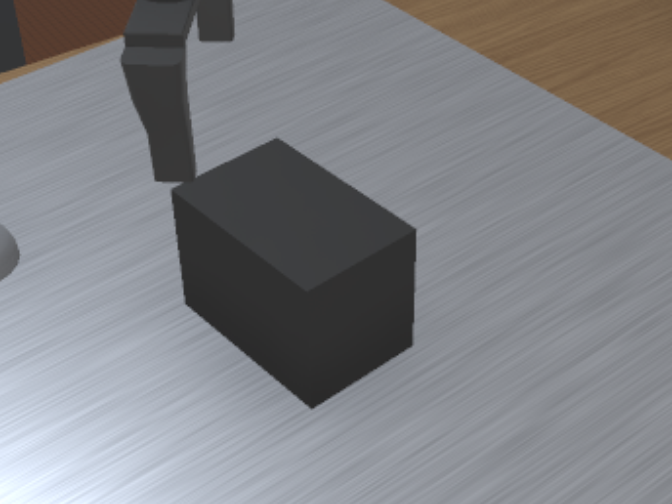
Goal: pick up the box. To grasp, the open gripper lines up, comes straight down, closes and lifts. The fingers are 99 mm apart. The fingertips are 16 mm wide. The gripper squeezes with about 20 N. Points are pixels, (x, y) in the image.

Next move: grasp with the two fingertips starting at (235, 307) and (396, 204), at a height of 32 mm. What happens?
It's held firmly, and lifts cleanly.
